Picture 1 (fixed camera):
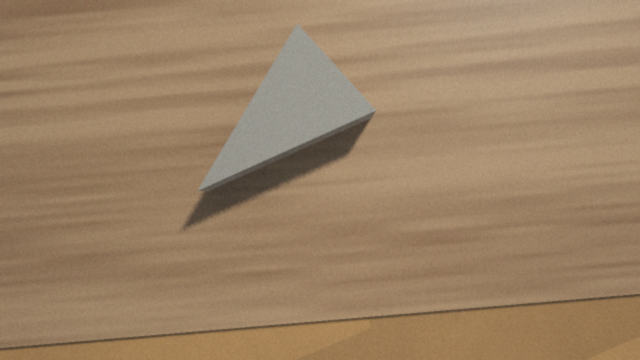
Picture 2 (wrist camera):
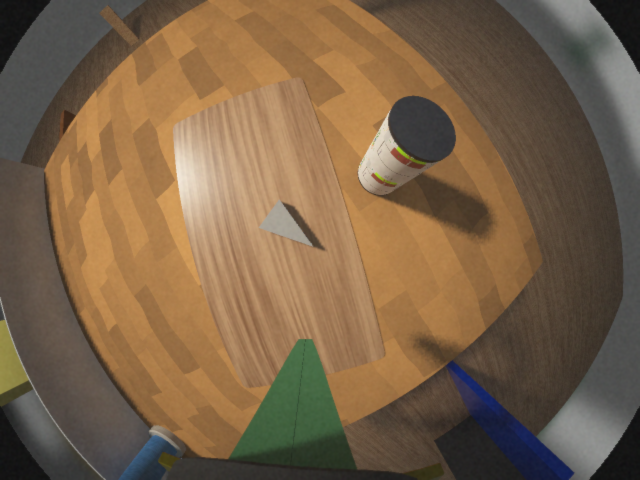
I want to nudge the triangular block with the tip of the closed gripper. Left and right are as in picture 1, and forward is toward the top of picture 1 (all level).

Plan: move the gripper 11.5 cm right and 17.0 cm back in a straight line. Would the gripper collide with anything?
No.
